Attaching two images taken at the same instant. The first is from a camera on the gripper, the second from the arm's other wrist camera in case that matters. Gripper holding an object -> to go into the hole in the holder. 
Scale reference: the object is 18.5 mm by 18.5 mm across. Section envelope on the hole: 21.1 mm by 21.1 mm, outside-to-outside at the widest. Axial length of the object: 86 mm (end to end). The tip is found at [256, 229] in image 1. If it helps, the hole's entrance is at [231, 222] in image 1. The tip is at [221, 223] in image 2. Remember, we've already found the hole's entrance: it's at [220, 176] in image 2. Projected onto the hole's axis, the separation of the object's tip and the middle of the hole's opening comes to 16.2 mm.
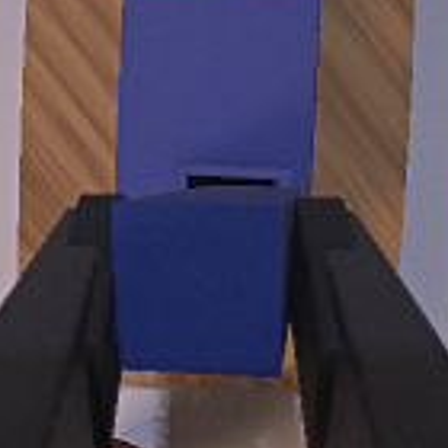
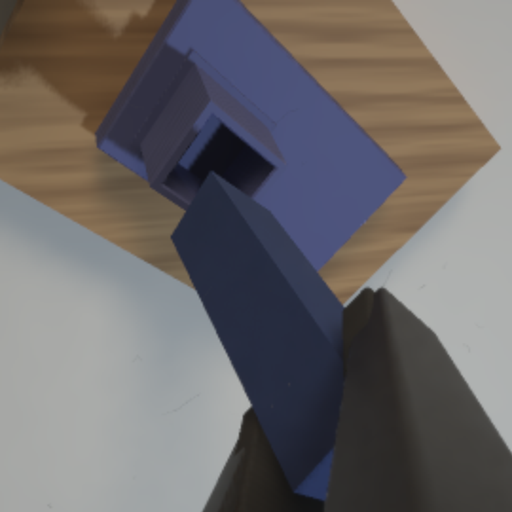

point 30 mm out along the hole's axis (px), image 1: [236, 235]
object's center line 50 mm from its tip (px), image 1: [231, 254]
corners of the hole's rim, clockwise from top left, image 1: [188, 175], [279, 180], [274, 270], [183, 265]
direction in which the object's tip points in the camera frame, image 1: [0.18, -0.22, 0.96]
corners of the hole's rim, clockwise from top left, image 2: [212, 116], [275, 168], [226, 228], [163, 185]
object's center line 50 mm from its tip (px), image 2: [290, 335]
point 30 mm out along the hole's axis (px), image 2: [244, 240]
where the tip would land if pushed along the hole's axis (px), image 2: [209, 191]
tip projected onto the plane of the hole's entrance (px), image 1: [251, 223]

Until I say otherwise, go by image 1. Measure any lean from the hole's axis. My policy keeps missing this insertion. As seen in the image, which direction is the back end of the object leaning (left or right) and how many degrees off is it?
Left, 8 degrees

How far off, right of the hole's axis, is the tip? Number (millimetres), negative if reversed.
4.7

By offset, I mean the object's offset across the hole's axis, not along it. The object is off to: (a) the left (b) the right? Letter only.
b

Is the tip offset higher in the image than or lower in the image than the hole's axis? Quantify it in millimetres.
lower, 0.1 mm

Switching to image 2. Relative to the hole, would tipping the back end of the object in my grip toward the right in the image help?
No
